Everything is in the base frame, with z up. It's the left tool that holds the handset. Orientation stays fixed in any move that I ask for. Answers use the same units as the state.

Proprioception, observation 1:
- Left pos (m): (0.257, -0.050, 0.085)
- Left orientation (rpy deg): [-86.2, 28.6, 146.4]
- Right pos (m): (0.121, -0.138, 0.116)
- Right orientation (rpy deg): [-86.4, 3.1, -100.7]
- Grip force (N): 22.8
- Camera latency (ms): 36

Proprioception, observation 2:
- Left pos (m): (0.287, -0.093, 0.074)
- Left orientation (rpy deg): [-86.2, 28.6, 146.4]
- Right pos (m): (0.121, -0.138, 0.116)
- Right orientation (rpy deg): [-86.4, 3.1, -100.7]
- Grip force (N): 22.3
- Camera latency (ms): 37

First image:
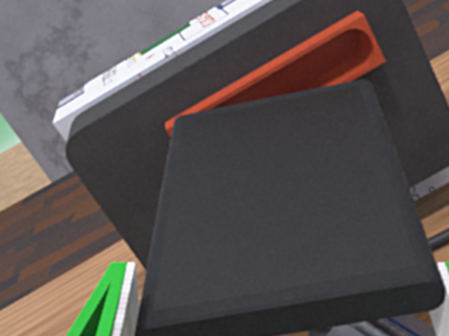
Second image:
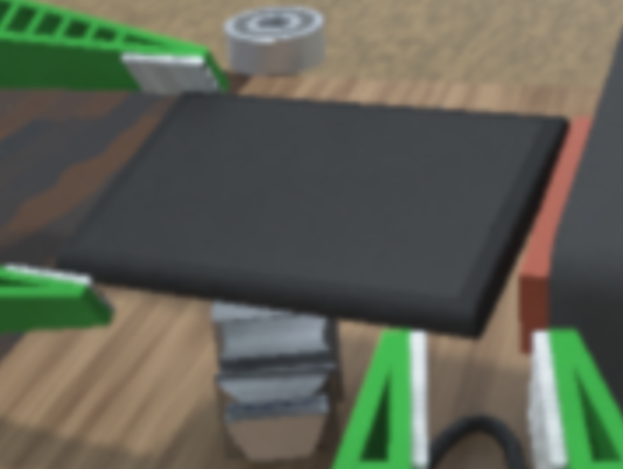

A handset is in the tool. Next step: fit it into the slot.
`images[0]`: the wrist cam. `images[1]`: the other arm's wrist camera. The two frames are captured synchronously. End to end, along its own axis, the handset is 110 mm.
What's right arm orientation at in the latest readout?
[-86.4, 3.1, -100.7]
